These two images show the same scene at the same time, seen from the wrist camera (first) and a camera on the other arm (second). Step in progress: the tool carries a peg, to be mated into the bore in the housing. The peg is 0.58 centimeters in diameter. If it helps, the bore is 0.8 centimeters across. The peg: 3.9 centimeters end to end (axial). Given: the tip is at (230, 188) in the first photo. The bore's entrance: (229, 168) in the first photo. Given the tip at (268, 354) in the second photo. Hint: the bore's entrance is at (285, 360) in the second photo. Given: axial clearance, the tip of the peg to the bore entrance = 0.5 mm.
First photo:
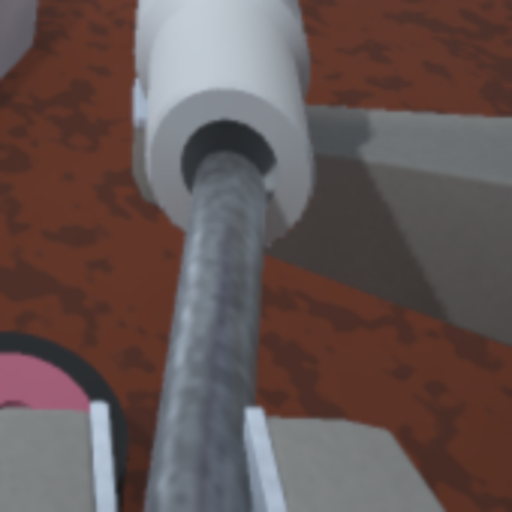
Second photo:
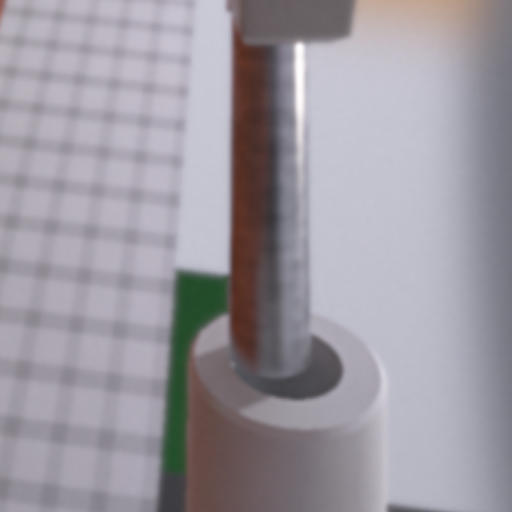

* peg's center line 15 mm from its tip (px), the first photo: (215, 333)
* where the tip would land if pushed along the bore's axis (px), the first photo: (229, 184)
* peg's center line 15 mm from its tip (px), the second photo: (269, 132)

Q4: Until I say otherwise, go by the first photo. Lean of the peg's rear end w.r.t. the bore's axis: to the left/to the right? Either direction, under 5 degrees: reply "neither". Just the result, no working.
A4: left

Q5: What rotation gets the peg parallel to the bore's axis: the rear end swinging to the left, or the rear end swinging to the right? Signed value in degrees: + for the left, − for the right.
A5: -6
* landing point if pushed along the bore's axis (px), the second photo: (268, 361)
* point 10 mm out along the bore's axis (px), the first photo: (235, 260)

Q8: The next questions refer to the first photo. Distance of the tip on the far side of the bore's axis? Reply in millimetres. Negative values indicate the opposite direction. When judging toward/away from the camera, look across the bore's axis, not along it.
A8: 1
